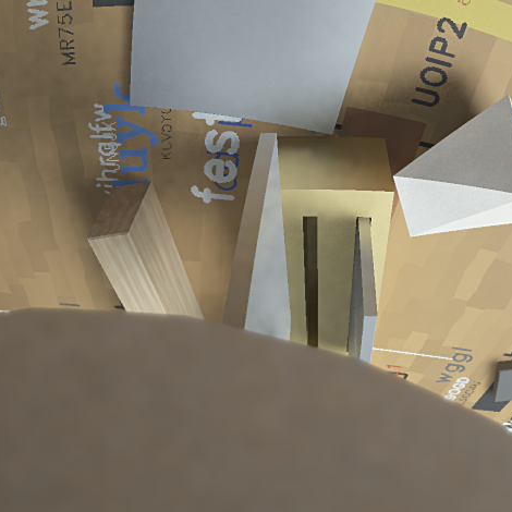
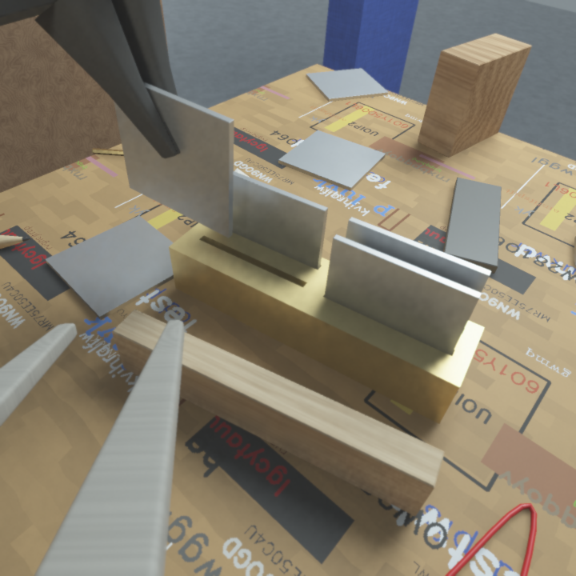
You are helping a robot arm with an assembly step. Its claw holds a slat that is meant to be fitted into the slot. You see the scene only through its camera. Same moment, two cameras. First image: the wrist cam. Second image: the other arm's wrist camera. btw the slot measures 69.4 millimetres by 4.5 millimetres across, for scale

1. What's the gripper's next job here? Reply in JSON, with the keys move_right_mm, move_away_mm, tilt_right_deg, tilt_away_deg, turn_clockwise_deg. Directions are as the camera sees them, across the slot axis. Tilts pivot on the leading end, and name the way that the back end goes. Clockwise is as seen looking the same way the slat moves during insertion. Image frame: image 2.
{"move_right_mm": 36.8, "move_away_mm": -21.0, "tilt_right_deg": -2, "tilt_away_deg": 3, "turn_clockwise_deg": 0}
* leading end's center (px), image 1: x=278, y=243
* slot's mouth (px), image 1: x=311, y=293
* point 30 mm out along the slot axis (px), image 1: x=308, y=363
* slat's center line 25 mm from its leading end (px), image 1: x=269, y=319
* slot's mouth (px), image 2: x=251, y=260
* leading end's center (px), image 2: x=179, y=210
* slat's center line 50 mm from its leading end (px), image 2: x=171, y=126
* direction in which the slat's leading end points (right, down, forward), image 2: [-0.10, 0.67, 0.74]
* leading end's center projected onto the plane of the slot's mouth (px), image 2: x=183, y=240
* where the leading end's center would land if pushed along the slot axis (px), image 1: x=283, y=197

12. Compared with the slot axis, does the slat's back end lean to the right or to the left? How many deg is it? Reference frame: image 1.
0°

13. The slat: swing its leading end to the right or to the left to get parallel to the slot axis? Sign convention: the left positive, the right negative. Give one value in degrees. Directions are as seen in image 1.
0
